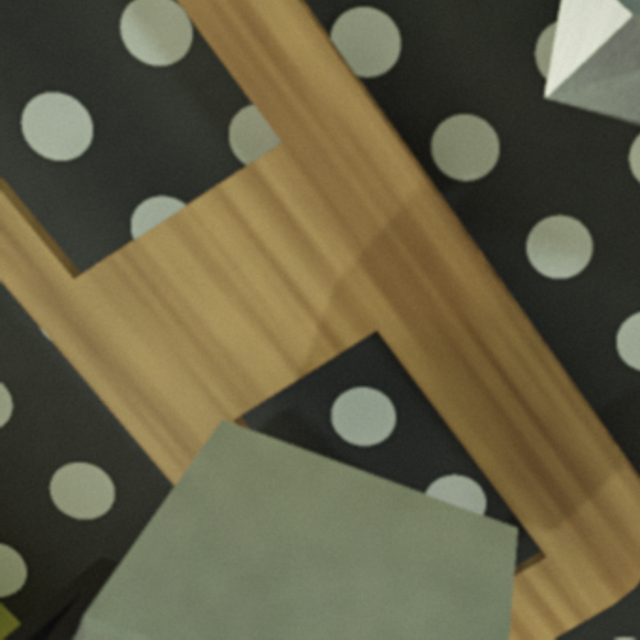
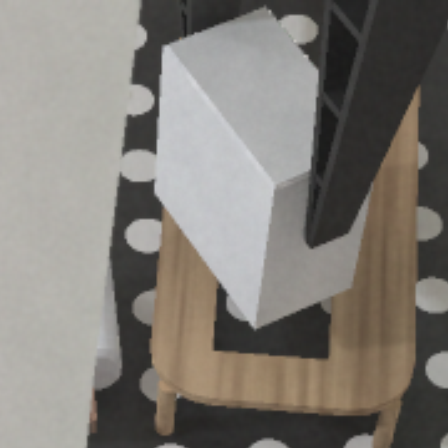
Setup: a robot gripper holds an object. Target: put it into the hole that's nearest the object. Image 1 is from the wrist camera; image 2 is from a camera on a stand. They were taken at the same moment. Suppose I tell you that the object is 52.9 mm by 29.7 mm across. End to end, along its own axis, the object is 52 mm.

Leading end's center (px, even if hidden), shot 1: (343, 543)
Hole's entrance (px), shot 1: (393, 490)
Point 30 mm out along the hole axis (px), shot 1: (363, 593)
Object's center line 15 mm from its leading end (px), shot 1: (323, 598)
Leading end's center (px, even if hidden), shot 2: (251, 241)
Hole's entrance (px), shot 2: (275, 275)
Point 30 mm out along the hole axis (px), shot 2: (287, 196)
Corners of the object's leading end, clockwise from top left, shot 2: (158, 195), (247, 159), (346, 288), (255, 328)
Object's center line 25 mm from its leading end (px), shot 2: (260, 173)
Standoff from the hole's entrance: 1.14 cm
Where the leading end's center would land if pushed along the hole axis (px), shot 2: (247, 270)
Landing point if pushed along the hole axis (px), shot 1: (355, 507)

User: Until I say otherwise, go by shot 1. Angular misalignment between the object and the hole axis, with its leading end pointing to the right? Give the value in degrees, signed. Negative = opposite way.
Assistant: 0

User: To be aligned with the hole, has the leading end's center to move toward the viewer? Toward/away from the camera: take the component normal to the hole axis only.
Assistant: Yes

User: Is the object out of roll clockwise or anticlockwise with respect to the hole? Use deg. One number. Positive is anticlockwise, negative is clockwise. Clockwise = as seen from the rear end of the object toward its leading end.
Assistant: 34

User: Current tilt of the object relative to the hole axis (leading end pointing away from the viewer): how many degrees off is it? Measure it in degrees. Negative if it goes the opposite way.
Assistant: 0

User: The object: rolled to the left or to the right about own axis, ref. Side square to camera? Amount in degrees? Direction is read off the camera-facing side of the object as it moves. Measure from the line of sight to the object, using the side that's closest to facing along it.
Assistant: 3° right

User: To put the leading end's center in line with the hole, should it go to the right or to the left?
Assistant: Right

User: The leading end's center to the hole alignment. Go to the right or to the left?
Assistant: Right
